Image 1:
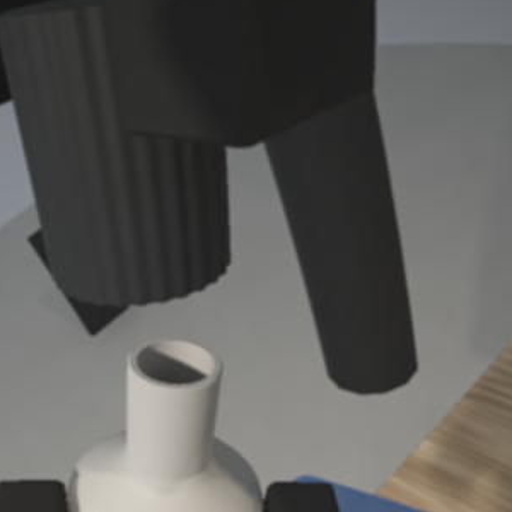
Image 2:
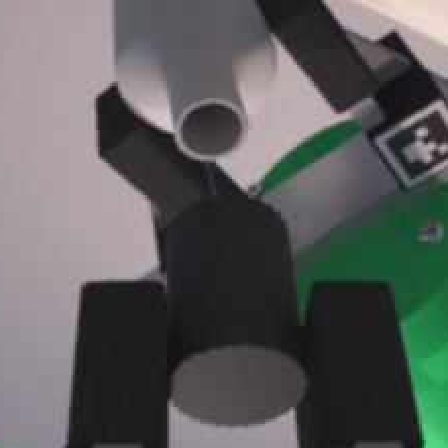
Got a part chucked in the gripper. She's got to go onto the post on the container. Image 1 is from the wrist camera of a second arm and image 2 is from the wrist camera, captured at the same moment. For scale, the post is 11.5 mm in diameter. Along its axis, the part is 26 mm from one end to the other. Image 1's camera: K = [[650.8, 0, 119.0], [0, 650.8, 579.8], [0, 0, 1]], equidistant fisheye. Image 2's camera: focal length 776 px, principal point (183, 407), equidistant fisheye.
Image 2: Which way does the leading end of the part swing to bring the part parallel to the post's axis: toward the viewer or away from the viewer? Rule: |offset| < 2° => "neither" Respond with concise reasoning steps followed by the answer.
Leading end at (228, 239)
20 mm back along its center line: (235, 350)
If it were straight, that would be at (248, 339)
The difference has a component of 9.4 px away from the viewer
At about 5.46 px/mm, that's 9.4 / 5.46 = 1.7 mm
Its rear end leans asin(1.7 / 20) = 5° that way, so its leading end points toward the viewer
So: Away

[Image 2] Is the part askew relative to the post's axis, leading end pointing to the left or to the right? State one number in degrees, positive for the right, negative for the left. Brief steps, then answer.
Leading end at (228, 239)
20 mm back along its center line: (235, 350)
If it were straight, that would be at (248, 339)
The difference has a component of 15.7 px to the left
At about 7.99 px/mm, that's 15.7 / 7.99 = 2.0 mm
Its rear end leans asin(2.0 / 20) = 6° that way, so its leading end points to the right
So: 6

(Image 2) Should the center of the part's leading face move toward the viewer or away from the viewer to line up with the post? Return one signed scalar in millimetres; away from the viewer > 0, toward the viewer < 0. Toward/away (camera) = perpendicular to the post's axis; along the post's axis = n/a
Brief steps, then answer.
Image 2: leading end at (228, 239), post at (211, 129)
Image 1: leading end at (140, 260), post at (175, 361)
Let g be the gap along the axis, d the offset away from image 2's camera, and s the offset to the right in image 2
s ≈ -1.1 mm
In image 2 it looks 15.8 mm out along the axis: 0.51 g + 0.86 d + 0.01 s = 15.8
In image 1 it looks 9.8 mm out along the axis: 0.83 g - 0.52 d - 0.2 s = 9.8
Solving: g = 16.8 mm, d = 8.4 mm
So: -8.4
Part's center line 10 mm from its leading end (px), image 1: (128, 166)
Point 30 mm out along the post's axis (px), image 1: (190, 118)
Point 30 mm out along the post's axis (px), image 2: (239, 252)
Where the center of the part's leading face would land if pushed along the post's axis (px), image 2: (214, 174)
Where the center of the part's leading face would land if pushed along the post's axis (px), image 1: (137, 395)

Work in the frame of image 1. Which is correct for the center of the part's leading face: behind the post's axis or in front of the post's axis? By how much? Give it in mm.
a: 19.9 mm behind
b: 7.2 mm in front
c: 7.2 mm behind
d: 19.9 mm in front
b

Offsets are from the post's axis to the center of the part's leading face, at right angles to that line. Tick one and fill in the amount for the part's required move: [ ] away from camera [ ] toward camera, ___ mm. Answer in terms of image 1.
Away from camera, 7.2 mm

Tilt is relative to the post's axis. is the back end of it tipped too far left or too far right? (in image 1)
left
